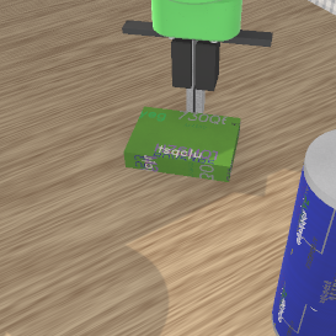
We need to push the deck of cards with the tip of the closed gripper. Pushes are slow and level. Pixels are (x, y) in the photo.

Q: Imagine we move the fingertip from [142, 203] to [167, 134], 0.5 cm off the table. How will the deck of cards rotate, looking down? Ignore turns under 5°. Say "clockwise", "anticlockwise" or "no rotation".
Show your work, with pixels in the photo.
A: In the photo, it goes mostly up.
The center of mass is at [184, 142].
The push's line passes left of the center of mass.
Pushing up, left of the center of mass, turns it clockwise.
Answer: clockwise
